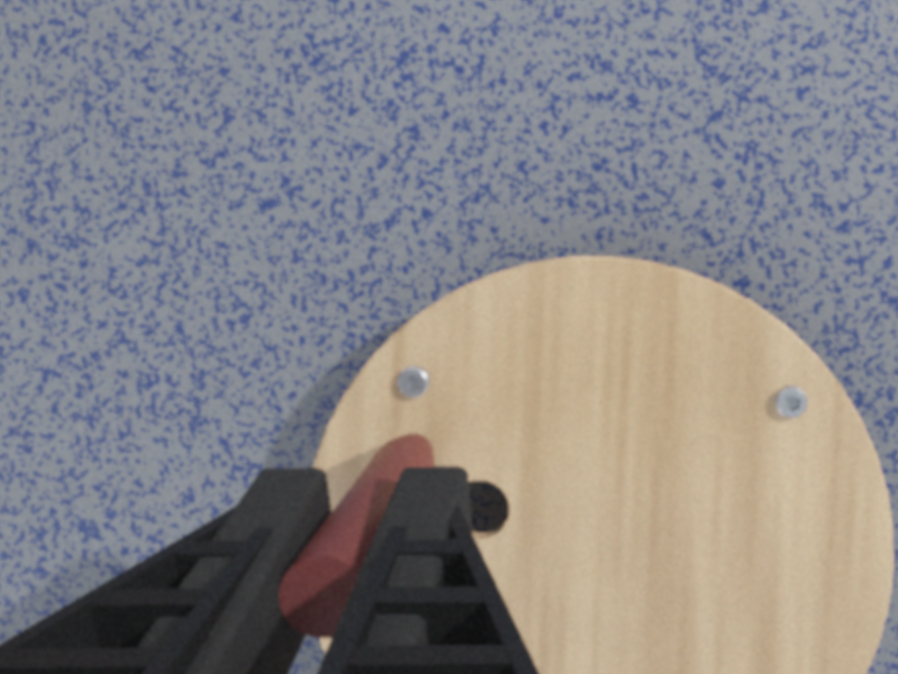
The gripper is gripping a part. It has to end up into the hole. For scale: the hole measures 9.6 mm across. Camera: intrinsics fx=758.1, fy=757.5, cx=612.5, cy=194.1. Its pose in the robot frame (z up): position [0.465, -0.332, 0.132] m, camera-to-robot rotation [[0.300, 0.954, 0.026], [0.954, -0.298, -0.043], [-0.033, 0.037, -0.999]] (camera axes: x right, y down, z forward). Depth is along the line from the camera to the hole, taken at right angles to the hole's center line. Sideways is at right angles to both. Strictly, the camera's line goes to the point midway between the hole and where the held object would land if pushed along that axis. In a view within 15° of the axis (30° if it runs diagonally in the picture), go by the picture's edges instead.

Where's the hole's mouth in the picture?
[479, 509]

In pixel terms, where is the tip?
[413, 452]

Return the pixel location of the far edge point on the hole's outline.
[464, 534]

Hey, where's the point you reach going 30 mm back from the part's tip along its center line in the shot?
[346, 559]

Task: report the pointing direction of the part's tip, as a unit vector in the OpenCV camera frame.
[0.00, -0.08, 1.00]

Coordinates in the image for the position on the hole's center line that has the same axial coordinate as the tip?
[475, 517]

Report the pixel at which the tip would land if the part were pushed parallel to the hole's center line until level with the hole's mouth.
[419, 445]

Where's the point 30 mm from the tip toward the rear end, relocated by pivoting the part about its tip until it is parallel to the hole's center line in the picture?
[337, 549]

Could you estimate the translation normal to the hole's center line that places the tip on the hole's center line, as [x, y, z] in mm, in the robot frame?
[12.7, 6.2, 0.0]

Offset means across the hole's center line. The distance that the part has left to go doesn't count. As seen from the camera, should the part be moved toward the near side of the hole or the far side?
far

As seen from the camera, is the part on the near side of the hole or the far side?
near

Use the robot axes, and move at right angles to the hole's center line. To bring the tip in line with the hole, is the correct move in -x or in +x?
+x

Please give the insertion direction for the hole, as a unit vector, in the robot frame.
[0.00, 0.00, -1.00]

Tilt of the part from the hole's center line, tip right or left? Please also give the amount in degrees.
Left, 3°

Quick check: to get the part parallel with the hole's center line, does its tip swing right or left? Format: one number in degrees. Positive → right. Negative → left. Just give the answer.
+3
